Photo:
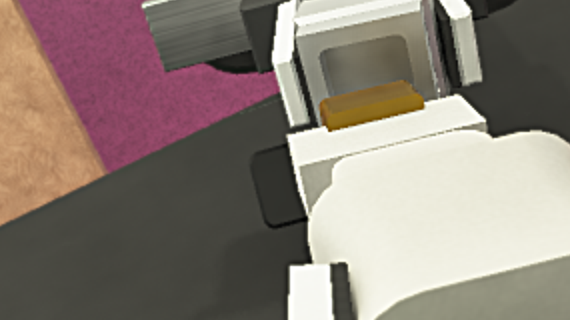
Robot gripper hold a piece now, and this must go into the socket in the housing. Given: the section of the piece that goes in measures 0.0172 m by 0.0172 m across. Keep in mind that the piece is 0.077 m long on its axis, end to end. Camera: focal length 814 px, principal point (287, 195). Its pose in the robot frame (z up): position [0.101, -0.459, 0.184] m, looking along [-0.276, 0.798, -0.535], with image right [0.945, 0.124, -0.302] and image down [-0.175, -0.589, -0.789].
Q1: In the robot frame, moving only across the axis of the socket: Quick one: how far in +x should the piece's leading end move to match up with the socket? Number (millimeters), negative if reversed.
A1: -1.1

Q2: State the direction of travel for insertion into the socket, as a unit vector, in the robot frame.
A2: [0.00, 0.99, -0.13]

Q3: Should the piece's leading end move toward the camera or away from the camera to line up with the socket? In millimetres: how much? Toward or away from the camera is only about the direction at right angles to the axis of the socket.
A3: Toward, 1.4 mm

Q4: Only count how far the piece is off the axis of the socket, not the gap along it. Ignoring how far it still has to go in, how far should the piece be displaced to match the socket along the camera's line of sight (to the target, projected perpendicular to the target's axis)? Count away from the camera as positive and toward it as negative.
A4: -1.4 mm

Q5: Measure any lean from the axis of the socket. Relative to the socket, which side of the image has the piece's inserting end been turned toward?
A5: Left

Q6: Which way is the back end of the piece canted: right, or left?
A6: It's canted right.

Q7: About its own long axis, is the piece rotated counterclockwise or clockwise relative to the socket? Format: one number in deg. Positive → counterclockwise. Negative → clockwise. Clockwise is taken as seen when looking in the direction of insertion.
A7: -4

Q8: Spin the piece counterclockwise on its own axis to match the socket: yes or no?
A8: Yes

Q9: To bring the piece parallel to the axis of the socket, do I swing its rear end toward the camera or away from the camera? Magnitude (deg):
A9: Away, 7°

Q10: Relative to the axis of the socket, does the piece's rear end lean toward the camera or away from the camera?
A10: Toward

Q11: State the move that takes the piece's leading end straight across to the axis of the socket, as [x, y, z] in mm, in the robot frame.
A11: [-1.1, 0.3, 2.1]

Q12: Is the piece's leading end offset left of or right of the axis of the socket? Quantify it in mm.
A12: Right, 1.9 mm

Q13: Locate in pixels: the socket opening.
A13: (369, 83)

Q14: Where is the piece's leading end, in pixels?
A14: (370, 131)

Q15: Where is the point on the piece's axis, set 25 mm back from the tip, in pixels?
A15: (405, 185)

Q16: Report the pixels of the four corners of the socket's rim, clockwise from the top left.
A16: (317, 50), (404, 32), (421, 115), (337, 130)

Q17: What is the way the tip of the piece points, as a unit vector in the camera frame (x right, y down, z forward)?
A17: [-0.13, -0.42, 0.90]

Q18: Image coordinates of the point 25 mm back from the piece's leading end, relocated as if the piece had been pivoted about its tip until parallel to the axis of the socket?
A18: (358, 196)

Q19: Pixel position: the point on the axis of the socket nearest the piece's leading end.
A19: (361, 122)

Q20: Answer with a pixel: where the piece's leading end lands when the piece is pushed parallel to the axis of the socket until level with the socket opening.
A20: (377, 91)
